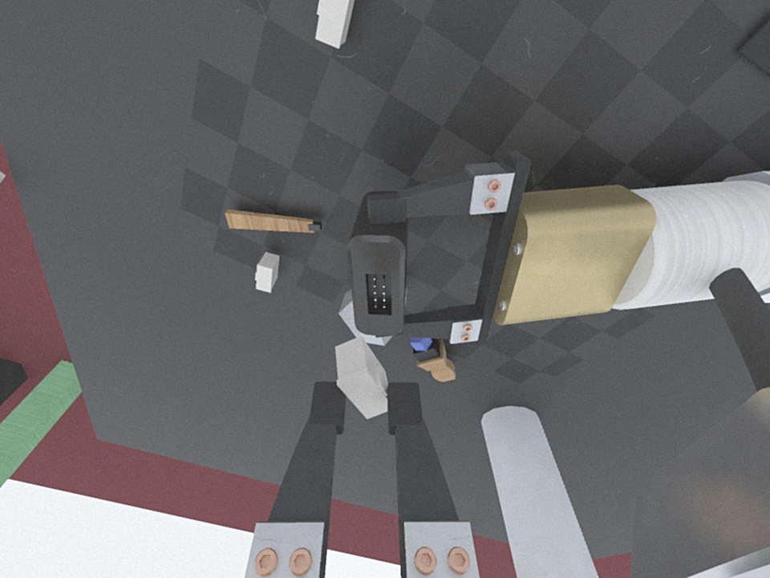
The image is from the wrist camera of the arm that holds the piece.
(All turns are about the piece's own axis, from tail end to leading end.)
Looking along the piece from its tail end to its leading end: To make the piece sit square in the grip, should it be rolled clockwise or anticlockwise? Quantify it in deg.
Clockwise, 25°
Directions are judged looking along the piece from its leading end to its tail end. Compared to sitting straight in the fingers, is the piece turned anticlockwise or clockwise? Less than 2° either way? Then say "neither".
Clockwise
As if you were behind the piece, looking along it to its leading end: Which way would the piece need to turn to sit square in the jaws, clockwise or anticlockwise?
Clockwise
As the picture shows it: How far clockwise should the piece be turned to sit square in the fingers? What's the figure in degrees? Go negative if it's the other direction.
25
